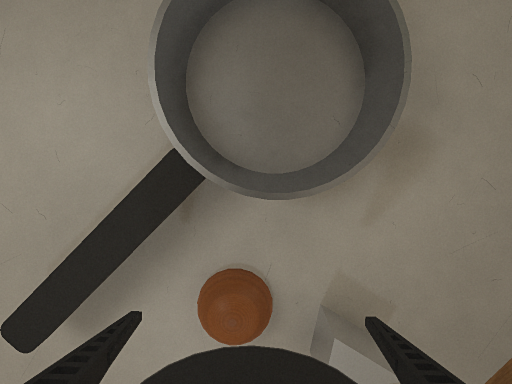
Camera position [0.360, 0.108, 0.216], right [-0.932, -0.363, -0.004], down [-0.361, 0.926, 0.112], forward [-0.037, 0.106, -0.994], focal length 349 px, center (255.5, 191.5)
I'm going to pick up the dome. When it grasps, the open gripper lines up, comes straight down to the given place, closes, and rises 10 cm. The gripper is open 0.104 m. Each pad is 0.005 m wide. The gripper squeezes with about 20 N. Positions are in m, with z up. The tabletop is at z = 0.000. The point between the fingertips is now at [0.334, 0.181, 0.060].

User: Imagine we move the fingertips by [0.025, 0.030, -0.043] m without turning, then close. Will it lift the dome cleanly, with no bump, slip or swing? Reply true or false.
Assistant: false

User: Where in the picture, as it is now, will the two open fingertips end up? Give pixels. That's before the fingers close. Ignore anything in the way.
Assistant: [108, 312] and [283, 316]

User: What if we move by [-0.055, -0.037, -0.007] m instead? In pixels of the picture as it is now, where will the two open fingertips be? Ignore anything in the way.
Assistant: [279, 280] and [495, 285]

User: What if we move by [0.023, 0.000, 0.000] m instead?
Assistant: [95, 298] and [319, 303]

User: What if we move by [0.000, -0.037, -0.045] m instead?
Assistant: [188, 223] and [366, 227]
